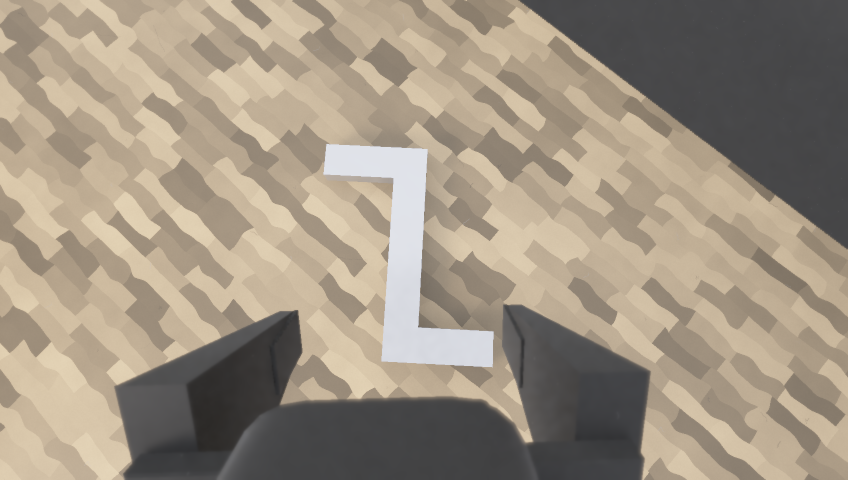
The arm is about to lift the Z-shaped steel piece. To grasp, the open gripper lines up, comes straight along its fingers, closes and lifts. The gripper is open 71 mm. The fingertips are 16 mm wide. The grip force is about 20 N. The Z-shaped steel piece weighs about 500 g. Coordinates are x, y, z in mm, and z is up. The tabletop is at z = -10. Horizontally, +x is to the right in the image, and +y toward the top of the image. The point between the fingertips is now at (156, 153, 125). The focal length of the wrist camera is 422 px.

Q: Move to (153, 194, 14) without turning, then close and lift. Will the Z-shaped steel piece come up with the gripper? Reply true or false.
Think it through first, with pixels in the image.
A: Open fingertips: (350, 258) and (463, 255)
Their height above the table: 24 mm
Way in: clear.
Between the pads: nothing. They close 9 mm short of it.
Answer: false
